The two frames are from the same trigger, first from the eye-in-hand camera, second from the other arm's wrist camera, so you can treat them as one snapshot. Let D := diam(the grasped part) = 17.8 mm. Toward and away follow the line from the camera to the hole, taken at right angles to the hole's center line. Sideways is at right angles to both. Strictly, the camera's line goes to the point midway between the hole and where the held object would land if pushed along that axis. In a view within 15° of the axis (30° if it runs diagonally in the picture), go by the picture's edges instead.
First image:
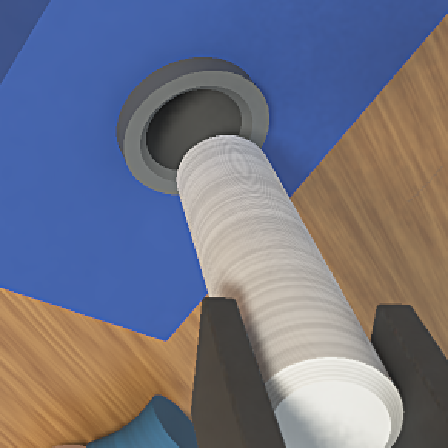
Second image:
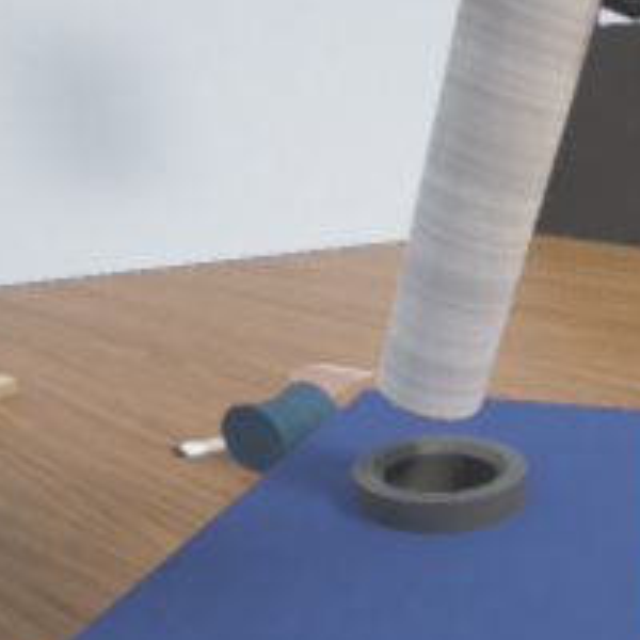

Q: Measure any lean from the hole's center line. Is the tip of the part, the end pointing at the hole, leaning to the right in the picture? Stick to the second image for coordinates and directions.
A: No

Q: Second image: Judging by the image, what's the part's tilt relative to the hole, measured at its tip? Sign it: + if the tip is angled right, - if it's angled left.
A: -14°

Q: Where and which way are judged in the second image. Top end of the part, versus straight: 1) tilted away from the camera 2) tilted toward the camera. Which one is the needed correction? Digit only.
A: 1

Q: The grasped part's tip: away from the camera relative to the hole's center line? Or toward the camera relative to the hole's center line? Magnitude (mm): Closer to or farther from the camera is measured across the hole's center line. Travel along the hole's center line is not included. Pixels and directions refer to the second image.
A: away, 1.5 mm

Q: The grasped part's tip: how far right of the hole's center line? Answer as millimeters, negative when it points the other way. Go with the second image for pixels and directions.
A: -2.0

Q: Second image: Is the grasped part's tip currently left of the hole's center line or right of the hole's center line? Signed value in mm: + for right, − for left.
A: -2.0
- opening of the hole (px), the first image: (196, 135)
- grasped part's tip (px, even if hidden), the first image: (221, 174)
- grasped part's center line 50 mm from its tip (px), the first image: (274, 299)
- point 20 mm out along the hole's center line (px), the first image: (230, 192)
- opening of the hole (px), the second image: (440, 465)
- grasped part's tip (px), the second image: (427, 400)
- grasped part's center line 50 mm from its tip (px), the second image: (506, 94)
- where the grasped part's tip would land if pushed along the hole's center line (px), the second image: (429, 462)
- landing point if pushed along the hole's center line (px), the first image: (202, 142)
